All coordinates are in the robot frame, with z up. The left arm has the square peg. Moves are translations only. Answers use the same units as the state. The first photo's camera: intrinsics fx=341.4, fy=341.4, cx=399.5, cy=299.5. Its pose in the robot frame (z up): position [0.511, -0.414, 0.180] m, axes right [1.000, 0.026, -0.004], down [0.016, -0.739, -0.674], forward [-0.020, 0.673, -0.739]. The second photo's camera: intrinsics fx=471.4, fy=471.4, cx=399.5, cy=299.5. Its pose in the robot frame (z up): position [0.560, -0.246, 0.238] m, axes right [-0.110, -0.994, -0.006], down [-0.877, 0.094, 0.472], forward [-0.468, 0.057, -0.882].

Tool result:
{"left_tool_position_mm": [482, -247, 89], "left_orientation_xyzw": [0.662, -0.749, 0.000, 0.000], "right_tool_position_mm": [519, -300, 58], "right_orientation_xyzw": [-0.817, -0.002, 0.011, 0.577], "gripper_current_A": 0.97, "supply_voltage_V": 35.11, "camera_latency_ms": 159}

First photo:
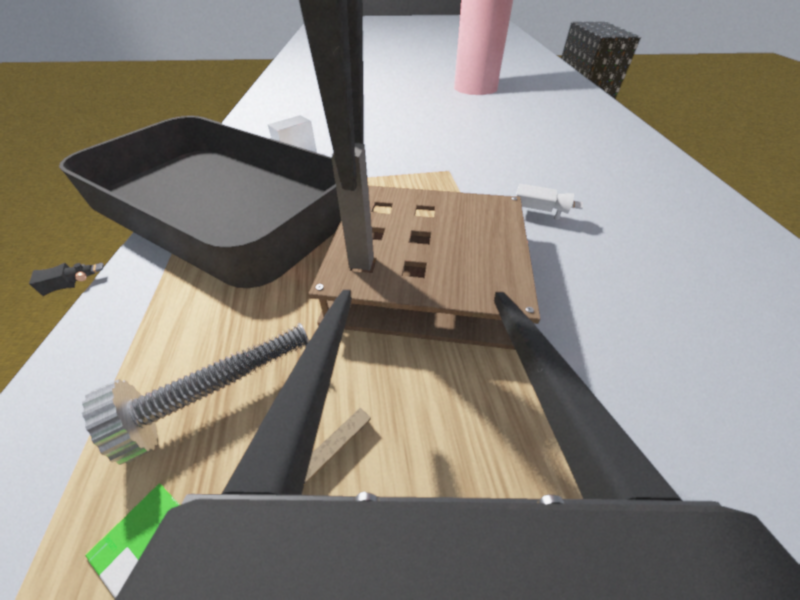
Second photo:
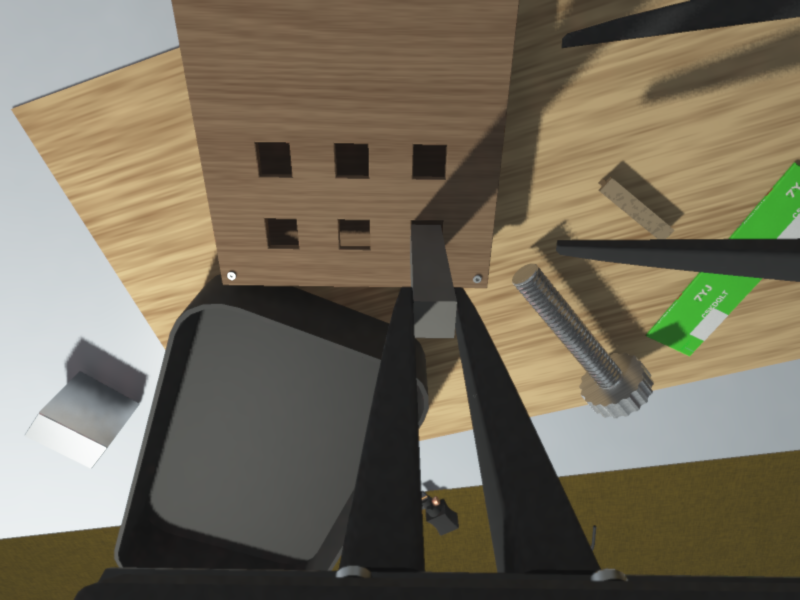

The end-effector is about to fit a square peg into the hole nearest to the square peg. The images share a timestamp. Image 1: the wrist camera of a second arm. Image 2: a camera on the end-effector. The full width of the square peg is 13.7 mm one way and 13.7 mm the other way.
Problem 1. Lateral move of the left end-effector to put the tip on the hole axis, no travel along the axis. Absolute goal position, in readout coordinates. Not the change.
[483, -248, 89]
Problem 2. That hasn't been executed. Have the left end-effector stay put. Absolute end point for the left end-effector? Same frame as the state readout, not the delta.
[482, -247, 89]
